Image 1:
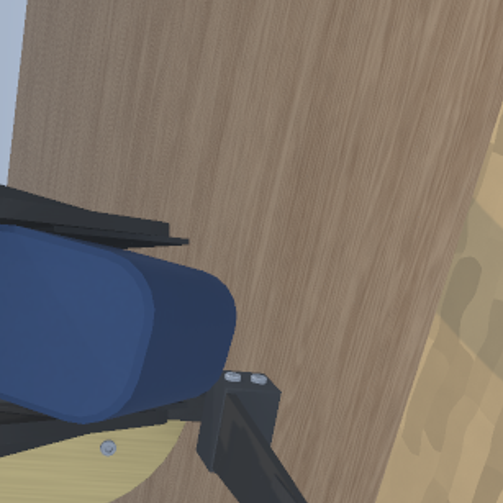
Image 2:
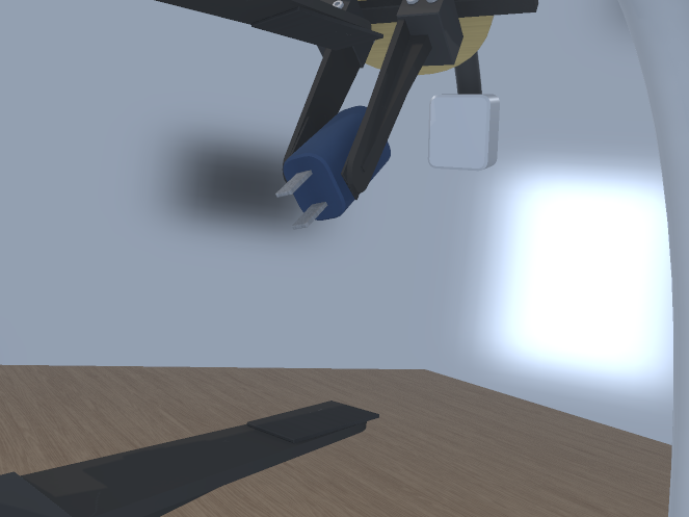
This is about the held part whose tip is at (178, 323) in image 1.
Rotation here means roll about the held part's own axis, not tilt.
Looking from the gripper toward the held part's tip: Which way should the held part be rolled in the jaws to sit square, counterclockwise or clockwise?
counterclockwise
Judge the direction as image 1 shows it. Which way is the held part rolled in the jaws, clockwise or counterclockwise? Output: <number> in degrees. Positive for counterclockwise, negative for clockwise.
-15
